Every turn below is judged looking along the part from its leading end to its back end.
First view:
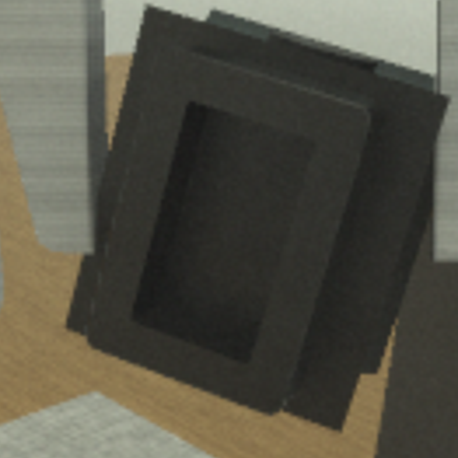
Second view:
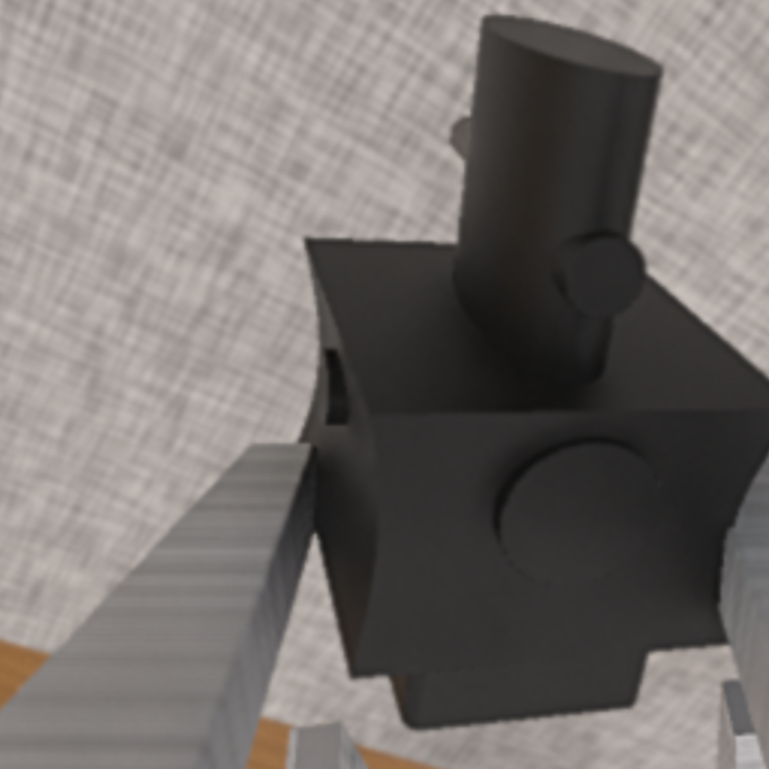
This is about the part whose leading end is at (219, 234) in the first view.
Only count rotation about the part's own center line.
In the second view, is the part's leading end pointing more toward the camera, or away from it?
away
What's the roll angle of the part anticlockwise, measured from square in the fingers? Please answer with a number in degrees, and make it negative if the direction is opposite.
-17
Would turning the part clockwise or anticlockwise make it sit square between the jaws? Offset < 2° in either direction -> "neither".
anticlockwise
